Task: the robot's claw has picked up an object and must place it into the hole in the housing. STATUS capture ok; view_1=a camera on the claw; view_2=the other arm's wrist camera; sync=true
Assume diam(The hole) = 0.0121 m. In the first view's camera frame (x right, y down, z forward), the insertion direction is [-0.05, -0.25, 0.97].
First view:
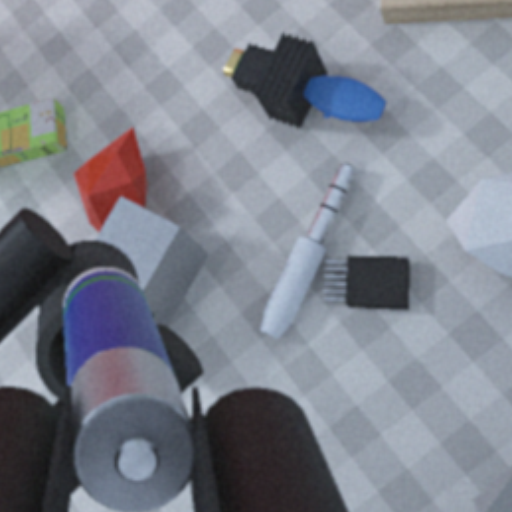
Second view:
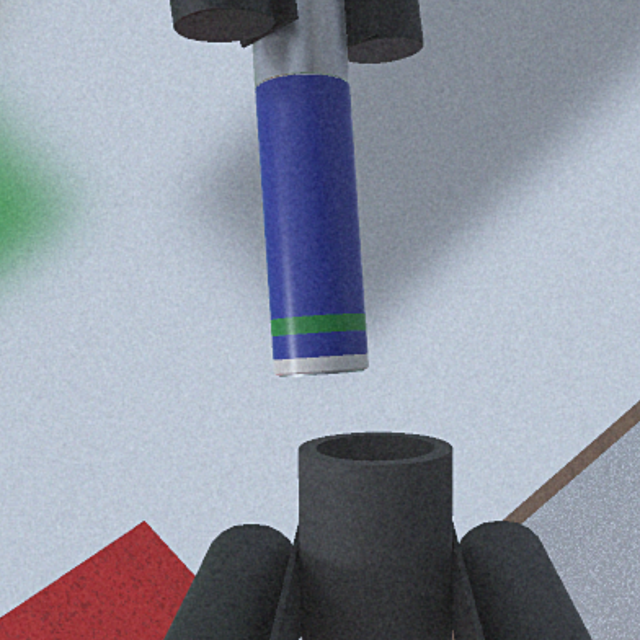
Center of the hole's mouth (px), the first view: [93, 356]
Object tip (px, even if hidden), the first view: [104, 307]
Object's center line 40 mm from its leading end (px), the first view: [131, 436]
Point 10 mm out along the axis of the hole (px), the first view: [95, 391]
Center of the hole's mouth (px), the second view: [375, 447]
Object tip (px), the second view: [321, 373]
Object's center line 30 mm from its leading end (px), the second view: [303, 103]
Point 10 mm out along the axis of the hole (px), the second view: [374, 349]
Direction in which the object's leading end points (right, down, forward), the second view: [0.07, 1.00, 0.00]
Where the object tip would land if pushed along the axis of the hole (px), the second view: [322, 432]
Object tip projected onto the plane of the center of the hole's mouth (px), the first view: [103, 287]

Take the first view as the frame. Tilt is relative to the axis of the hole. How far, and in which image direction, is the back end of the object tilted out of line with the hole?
2° to the right

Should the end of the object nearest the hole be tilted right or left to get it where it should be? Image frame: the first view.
right

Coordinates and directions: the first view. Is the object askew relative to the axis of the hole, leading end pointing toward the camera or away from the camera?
Away

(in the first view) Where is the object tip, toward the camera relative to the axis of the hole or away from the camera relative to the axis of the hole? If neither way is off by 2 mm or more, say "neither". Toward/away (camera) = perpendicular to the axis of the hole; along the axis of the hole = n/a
Toward

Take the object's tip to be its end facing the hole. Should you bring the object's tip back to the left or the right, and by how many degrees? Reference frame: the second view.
The left, 3°
